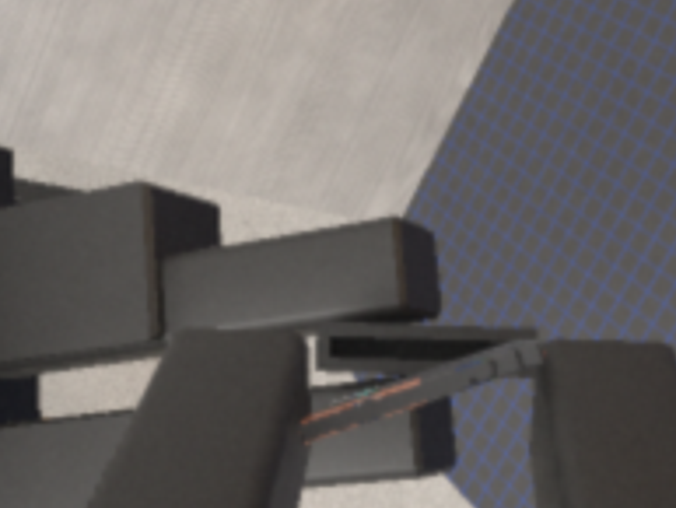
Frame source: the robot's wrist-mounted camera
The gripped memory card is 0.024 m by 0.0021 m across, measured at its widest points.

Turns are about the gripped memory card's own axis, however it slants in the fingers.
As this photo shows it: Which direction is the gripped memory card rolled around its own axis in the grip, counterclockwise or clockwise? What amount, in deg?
20° counterclockwise

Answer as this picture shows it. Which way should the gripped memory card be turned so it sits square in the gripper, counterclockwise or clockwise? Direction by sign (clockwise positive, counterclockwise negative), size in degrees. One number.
20
